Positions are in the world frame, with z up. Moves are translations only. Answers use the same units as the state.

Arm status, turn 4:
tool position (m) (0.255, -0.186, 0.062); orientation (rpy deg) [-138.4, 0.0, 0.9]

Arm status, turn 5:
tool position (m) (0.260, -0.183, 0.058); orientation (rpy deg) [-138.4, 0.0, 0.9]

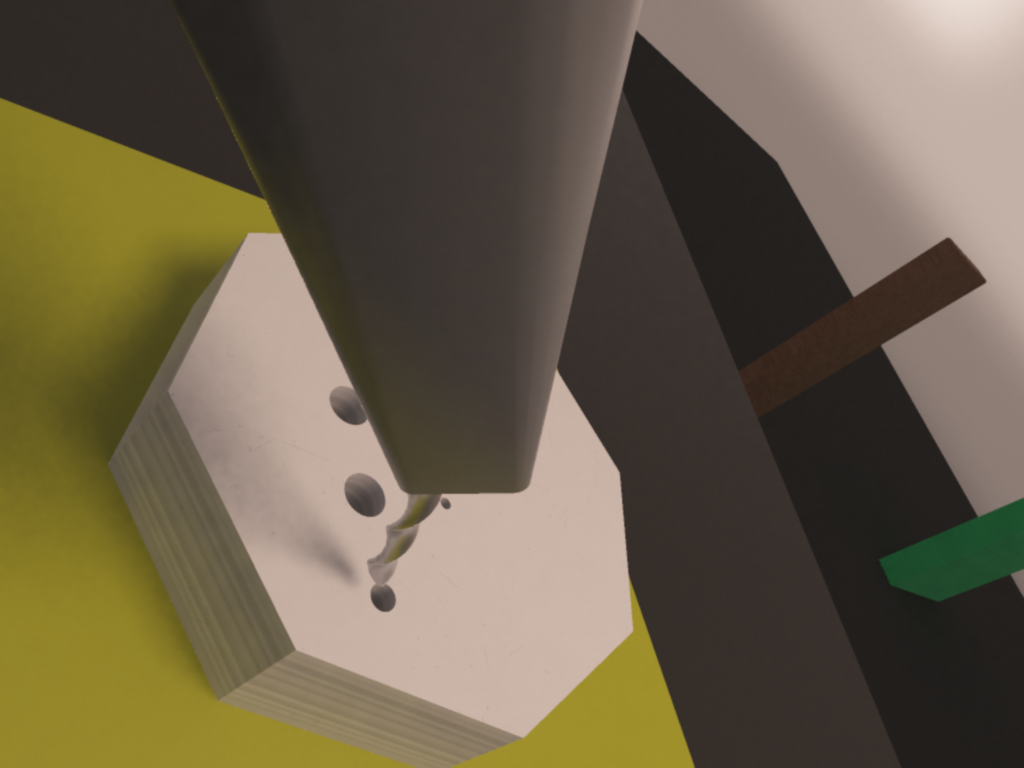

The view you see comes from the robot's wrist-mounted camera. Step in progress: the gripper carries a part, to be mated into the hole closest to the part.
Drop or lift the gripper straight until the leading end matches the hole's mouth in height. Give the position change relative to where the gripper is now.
(0.000, 0.000, -0.005)
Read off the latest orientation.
[-138.4, 0.0, 0.9]
